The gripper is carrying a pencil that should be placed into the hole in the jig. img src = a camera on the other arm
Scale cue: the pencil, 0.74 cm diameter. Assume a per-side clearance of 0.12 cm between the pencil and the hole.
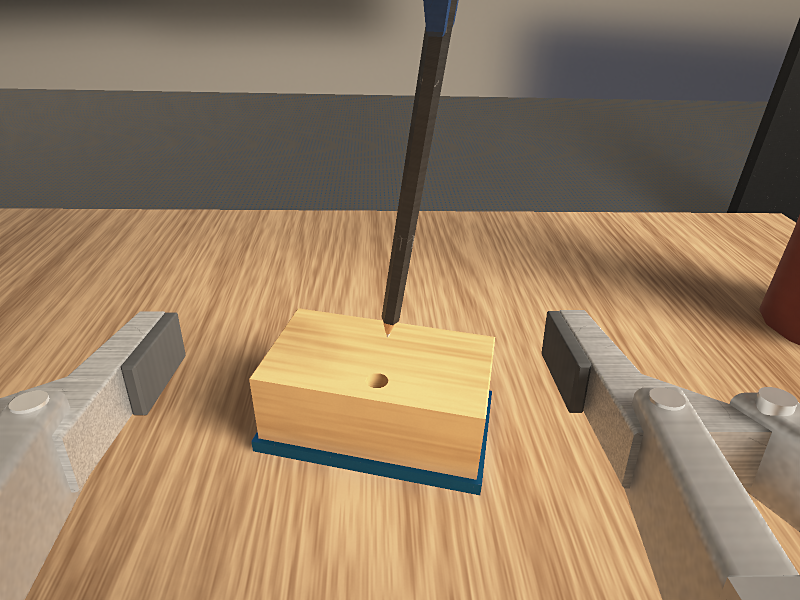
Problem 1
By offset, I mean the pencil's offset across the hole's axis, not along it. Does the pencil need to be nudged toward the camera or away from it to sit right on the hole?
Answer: Toward it

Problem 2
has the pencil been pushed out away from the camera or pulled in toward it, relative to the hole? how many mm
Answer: pushed out away from the camera, 4.5 mm

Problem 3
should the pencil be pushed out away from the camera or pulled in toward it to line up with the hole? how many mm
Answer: pulled in toward the camera, 4.5 mm

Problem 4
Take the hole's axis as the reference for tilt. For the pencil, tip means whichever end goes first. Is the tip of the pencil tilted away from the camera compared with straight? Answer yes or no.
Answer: yes

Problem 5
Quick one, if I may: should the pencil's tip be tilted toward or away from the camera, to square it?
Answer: Toward

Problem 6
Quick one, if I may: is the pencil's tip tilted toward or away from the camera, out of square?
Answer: Away

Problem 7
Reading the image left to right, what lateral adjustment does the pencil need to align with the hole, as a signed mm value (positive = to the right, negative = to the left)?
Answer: -4.2 mm

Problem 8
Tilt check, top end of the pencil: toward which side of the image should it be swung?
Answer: Left

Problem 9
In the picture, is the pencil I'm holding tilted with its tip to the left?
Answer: Yes
